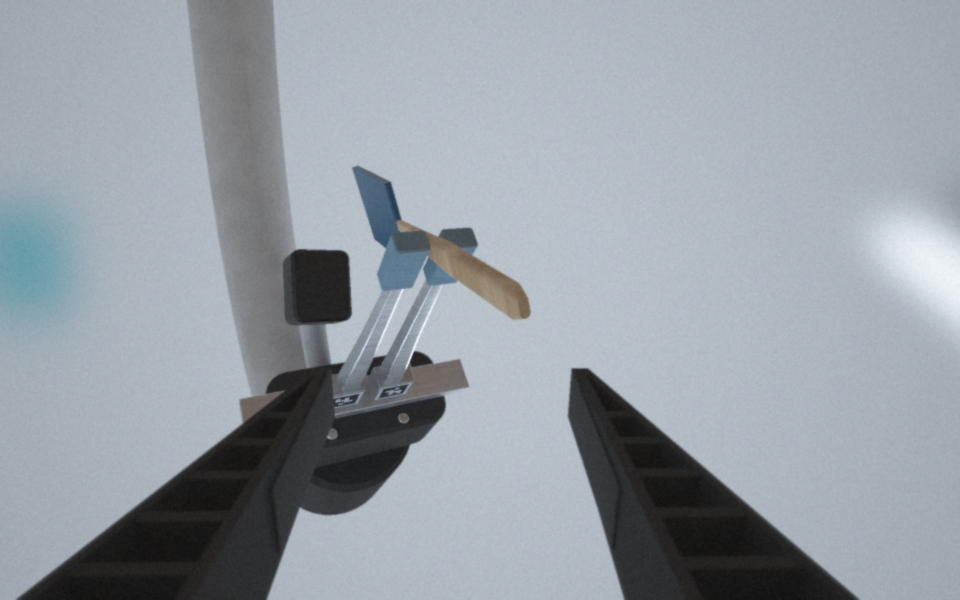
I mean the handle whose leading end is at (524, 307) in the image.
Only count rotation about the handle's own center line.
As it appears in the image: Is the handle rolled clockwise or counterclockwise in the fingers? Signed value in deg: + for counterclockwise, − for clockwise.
16
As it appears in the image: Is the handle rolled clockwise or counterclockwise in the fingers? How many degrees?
16° counterclockwise
